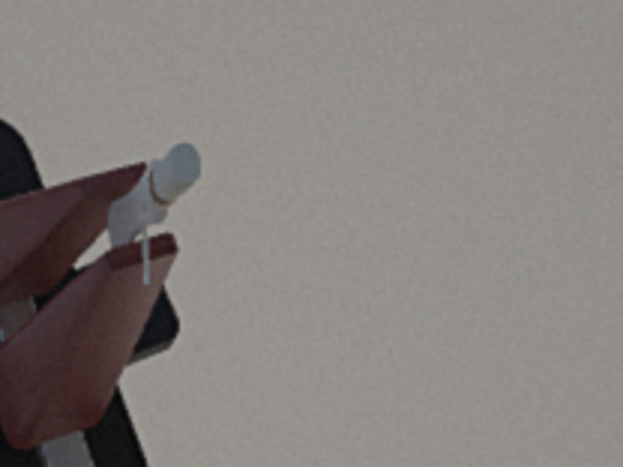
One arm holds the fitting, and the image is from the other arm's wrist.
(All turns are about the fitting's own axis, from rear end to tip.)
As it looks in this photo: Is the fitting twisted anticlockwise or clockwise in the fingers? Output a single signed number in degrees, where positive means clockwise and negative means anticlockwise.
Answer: 18
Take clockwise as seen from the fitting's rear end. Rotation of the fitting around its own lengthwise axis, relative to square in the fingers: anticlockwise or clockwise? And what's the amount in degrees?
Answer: 18° anticlockwise
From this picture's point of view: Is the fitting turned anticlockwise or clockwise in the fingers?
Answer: Clockwise
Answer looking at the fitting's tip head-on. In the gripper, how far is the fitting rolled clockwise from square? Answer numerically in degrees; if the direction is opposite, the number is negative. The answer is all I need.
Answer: 18
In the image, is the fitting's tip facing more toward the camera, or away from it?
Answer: Toward
